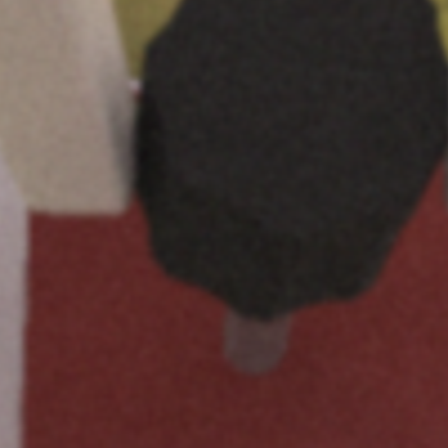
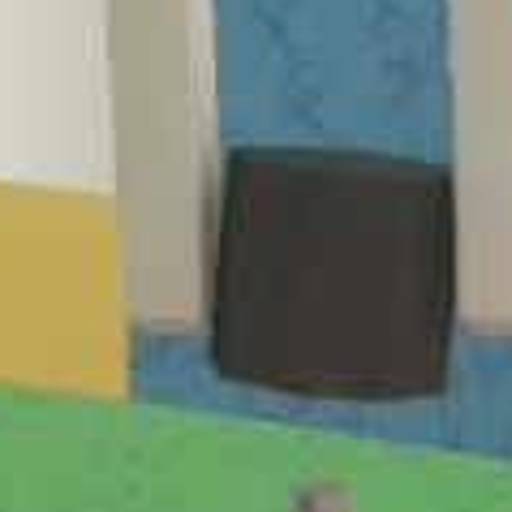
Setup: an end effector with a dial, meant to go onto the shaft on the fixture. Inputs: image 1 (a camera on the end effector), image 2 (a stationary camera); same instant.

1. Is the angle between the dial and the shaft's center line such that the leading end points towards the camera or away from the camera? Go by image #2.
towards

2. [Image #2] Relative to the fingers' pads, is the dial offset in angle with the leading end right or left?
left

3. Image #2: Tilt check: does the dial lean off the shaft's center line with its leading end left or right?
left

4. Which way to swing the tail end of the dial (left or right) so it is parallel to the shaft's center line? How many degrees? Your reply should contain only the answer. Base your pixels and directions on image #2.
left, 5°

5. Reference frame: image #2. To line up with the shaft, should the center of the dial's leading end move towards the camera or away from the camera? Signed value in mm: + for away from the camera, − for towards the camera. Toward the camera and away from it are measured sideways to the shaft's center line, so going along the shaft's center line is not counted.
-2.5

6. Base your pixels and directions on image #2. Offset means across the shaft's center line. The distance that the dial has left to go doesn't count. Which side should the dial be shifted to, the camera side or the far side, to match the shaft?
The camera side, 2.5 mm.
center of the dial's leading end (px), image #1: (271,185)
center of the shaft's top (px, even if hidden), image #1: (266,251)
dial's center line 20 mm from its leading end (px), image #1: (302,87)
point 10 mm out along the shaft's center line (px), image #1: (270,216)
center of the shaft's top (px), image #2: (318,487)
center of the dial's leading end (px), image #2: (325,378)
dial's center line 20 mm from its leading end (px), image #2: (346,173)
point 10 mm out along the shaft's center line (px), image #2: (321,385)
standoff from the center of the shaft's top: 10.2 mm
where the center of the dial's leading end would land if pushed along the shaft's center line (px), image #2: (323,481)
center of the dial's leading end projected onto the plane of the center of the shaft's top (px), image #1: (266,222)
